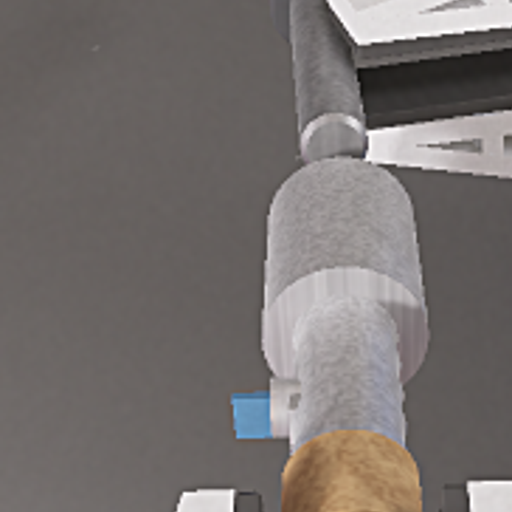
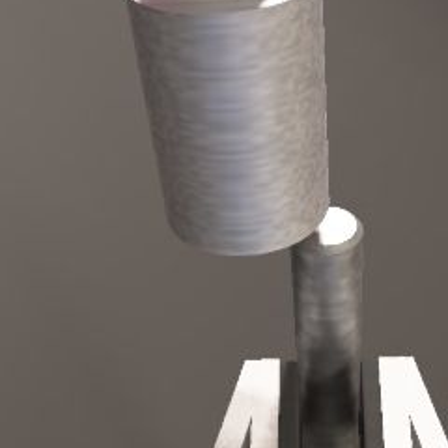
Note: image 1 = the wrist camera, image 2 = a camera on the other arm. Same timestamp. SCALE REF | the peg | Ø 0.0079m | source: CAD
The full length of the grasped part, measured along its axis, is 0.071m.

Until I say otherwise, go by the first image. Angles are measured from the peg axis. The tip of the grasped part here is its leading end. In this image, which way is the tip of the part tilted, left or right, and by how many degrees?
Right, 3 degrees

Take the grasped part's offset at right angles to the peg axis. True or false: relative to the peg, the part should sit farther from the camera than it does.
False
